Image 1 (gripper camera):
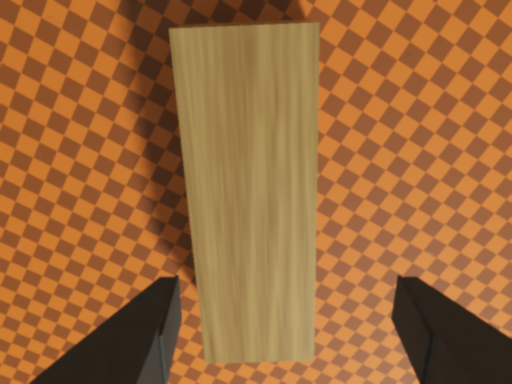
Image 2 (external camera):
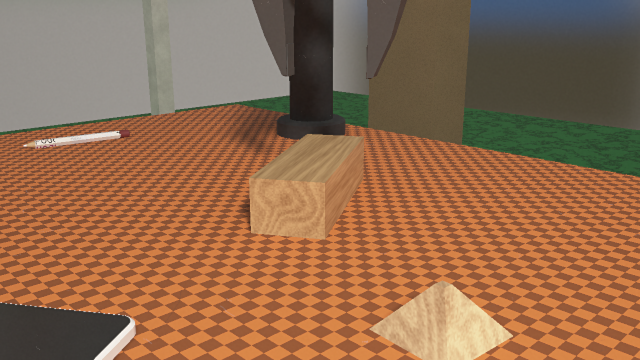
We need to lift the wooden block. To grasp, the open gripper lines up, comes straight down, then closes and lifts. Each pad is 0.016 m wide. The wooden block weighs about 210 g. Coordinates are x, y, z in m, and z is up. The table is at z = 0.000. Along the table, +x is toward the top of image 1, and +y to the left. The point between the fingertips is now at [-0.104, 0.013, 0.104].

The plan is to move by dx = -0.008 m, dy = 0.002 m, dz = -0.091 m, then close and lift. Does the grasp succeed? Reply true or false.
false

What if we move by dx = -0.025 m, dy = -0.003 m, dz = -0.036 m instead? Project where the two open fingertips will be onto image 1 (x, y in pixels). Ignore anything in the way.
[207, 293] and [367, 293]

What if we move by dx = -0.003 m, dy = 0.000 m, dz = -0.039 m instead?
[197, 240] and [362, 240]

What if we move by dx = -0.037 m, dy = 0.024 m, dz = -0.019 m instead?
[130, 348] and [301, 347]

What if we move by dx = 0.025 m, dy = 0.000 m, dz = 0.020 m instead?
[159, 259] and [433, 259]
